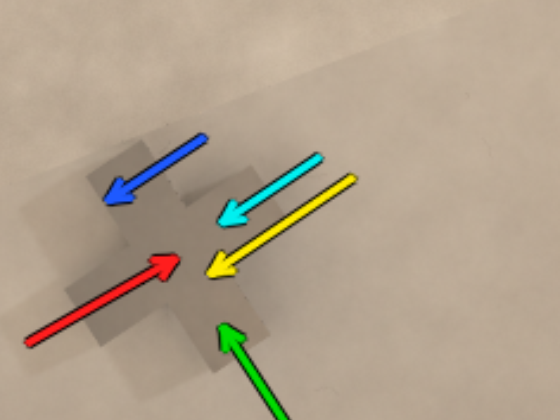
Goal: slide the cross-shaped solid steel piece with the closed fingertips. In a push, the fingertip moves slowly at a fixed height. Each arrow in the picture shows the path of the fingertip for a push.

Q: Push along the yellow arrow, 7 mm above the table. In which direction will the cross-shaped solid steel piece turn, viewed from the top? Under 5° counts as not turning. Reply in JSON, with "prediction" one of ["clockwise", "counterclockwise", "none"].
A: {"prediction": "clockwise"}
